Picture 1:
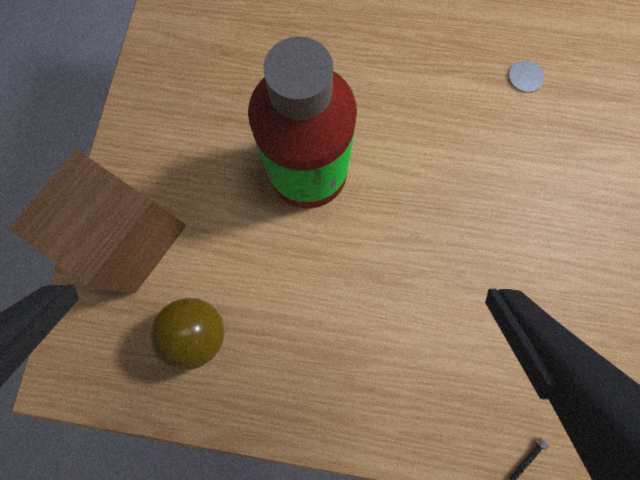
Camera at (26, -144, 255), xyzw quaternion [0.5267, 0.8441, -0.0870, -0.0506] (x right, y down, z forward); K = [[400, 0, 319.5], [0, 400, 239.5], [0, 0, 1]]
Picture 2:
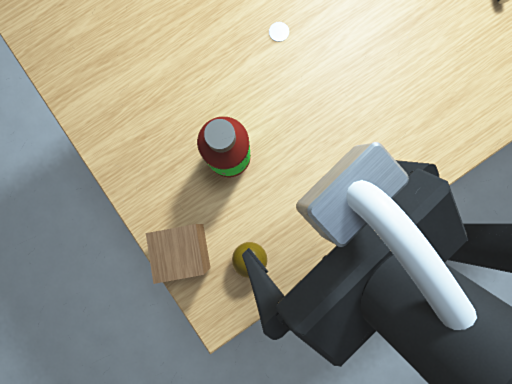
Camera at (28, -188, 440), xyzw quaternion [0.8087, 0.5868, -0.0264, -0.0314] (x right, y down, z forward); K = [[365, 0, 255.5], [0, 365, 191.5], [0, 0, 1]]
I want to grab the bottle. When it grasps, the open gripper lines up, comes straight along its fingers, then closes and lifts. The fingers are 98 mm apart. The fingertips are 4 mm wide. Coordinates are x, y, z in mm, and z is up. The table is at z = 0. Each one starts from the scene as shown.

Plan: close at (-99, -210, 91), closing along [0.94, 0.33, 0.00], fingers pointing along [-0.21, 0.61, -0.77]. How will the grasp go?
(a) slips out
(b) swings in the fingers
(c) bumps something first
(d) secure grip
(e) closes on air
c

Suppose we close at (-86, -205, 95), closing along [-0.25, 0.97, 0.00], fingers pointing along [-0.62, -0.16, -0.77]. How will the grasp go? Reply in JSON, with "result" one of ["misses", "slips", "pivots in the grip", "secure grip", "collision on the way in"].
{"result": "slips"}

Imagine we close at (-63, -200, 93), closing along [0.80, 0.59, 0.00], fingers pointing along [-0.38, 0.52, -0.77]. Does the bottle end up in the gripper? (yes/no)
yes

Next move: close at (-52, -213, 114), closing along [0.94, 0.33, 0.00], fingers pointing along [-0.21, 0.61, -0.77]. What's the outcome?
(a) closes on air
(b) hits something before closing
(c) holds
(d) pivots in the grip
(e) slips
a

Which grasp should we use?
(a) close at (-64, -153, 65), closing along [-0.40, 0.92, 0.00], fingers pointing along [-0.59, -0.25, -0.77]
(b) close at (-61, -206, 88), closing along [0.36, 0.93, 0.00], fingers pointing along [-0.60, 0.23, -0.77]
(b)
